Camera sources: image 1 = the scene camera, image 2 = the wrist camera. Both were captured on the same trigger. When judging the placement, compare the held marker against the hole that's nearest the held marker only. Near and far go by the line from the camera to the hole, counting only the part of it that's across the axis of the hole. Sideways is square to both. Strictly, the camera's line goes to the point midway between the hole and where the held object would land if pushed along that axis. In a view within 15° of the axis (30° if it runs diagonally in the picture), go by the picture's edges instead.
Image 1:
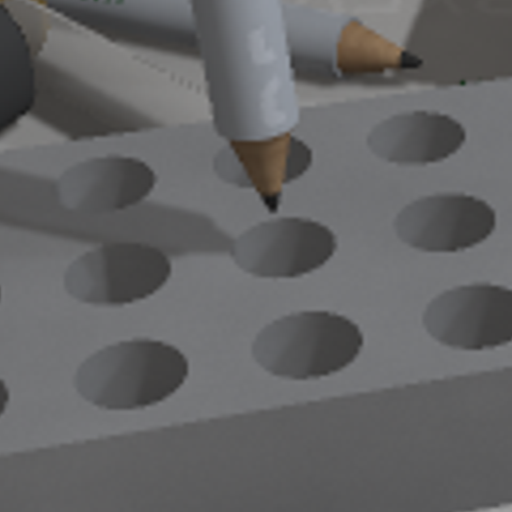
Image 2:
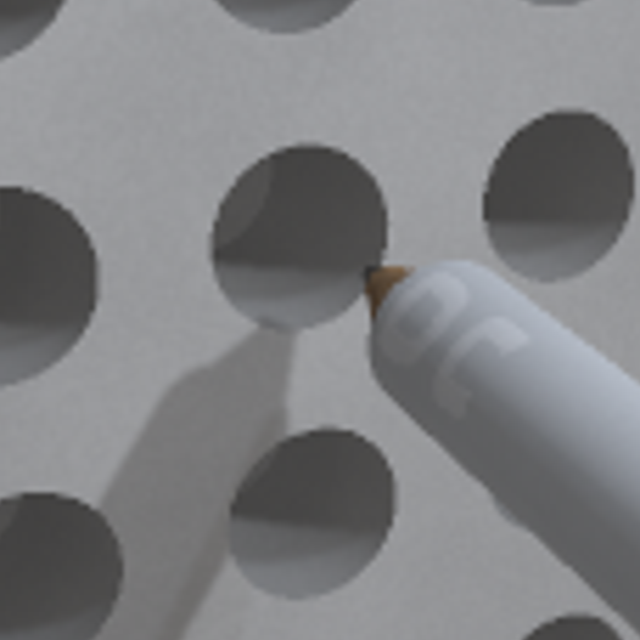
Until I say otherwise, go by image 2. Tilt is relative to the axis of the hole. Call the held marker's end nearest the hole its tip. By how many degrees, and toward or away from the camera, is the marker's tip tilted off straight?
3 degrees, away from the camera.
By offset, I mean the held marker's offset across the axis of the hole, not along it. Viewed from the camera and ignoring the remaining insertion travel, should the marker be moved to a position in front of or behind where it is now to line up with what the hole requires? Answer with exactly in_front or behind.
in_front
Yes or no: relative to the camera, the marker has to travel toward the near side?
Yes
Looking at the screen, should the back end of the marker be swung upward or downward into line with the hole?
upward
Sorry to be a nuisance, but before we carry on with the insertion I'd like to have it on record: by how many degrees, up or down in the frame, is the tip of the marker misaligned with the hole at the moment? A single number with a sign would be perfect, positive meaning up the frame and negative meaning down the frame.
+5°
